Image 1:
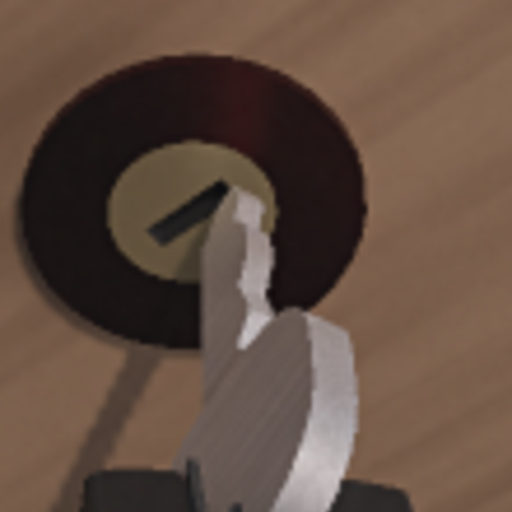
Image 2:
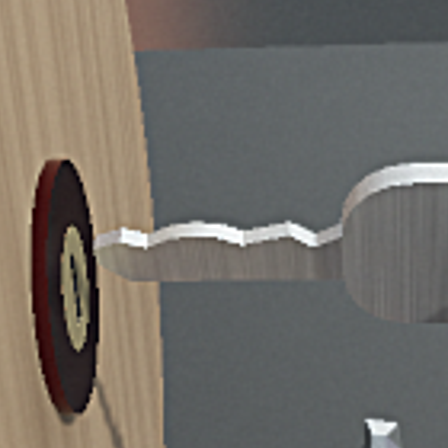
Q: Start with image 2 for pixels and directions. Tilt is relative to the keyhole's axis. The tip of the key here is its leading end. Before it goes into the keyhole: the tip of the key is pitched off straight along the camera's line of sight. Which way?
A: Away from the lens
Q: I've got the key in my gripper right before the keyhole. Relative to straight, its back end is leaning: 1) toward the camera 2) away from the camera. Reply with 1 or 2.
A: 1
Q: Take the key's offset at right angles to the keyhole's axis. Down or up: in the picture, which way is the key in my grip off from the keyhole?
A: up
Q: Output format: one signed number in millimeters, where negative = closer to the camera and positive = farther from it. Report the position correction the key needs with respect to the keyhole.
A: 2
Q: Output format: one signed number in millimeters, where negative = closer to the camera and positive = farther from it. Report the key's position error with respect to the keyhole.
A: -2
